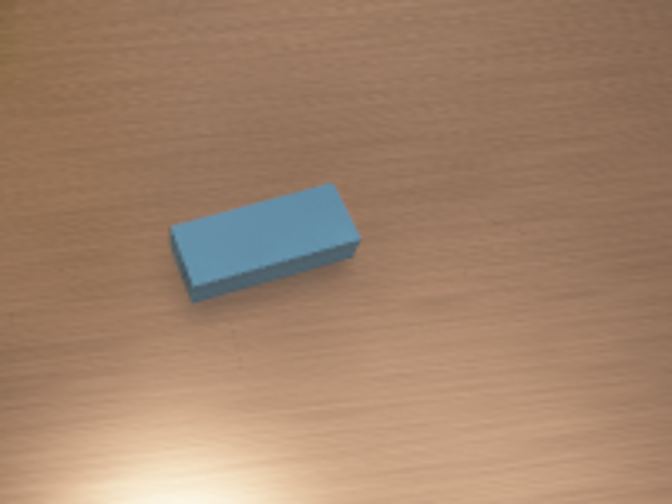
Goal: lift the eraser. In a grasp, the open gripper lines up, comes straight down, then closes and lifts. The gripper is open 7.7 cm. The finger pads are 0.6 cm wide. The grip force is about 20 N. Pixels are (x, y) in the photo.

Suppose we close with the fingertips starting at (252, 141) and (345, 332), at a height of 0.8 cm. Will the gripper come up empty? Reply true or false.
false
